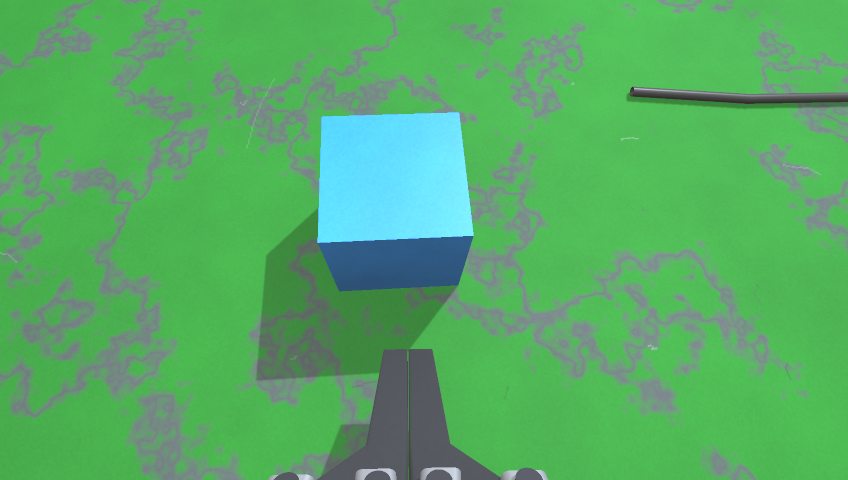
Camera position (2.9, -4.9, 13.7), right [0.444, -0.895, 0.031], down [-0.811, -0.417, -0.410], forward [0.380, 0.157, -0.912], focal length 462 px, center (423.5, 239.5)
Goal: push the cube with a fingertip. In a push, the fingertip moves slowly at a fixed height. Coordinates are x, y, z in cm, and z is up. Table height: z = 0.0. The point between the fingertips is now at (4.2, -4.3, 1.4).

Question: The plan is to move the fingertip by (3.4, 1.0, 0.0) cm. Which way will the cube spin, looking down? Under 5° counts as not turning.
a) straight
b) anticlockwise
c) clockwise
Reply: b
